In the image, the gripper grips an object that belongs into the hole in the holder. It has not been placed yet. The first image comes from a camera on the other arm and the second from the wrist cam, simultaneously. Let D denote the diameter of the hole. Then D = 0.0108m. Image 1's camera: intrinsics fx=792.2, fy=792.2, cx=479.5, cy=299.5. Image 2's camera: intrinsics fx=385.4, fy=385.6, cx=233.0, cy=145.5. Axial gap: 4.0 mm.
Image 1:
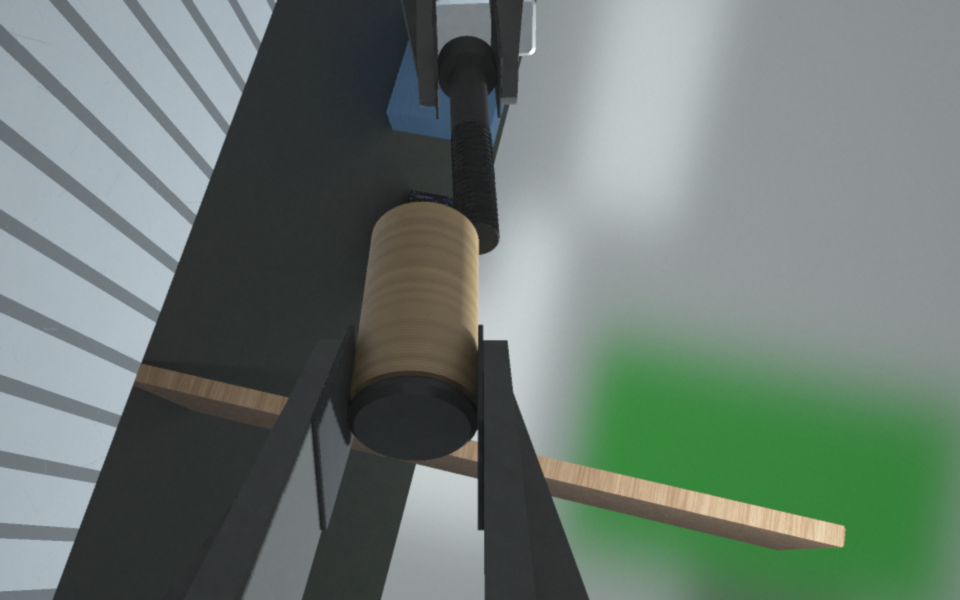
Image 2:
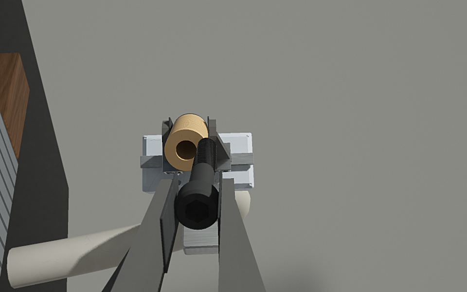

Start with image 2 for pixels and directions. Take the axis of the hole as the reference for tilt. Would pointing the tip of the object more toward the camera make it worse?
Yes

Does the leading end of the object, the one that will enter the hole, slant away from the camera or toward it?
toward

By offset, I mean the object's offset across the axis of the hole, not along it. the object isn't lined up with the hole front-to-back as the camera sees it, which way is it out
forward, toward the camera

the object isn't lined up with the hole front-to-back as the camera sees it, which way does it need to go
back, away from the camera

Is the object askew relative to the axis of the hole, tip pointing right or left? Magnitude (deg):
2° right

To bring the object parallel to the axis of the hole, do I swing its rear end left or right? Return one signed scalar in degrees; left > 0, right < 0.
-2

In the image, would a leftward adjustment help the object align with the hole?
Yes

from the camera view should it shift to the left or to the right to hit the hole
to the left

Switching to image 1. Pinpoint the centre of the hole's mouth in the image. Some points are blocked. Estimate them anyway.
(425, 243)

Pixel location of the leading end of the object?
(477, 240)

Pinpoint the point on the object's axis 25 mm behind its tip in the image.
(472, 163)

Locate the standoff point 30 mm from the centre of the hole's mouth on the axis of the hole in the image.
(431, 155)

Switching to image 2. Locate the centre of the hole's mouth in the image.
(186, 150)

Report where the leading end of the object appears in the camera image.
(206, 146)

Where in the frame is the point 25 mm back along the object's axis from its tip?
(204, 164)

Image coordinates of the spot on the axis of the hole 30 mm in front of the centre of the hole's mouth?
(182, 169)

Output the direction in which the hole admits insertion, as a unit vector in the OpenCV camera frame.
[-0.06, -0.26, 0.96]

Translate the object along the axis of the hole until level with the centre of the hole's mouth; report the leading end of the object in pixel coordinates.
(207, 144)

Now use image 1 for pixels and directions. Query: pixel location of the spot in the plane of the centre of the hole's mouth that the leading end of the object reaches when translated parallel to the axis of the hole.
(477, 253)
